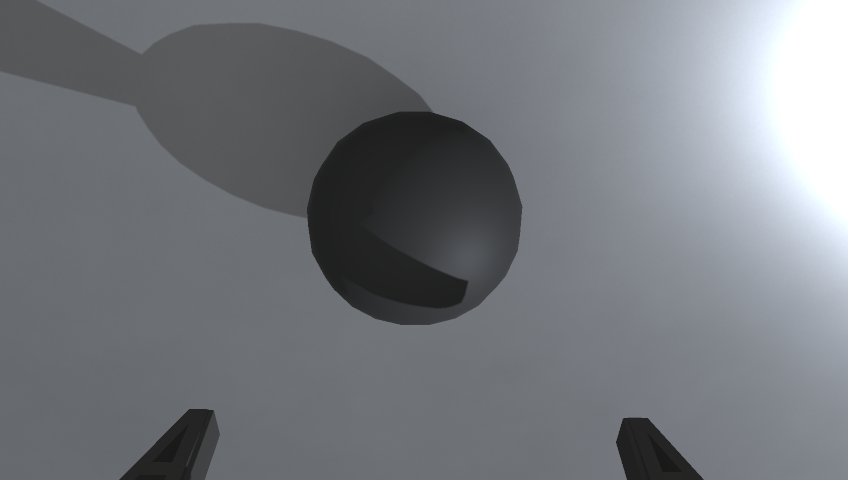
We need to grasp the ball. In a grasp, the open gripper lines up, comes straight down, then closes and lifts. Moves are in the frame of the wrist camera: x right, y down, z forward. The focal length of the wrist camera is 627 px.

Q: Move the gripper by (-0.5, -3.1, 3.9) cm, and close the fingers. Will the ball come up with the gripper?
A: Yes.

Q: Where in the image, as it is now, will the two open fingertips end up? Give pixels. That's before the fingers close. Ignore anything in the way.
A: (247, 264) and (557, 271)

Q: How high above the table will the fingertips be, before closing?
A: 3.2 cm

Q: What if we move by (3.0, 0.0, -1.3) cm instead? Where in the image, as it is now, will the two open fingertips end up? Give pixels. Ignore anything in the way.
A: (352, 441) and (797, 450)

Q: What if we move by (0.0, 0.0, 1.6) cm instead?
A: (240, 401) and (597, 408)

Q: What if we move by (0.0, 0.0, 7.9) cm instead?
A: (294, 353) and (545, 358)

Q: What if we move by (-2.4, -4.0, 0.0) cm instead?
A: (103, 231) and (505, 239)

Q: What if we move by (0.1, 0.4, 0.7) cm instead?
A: (234, 429) and (615, 436)

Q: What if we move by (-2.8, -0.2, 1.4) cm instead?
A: (117, 398) and (481, 405)
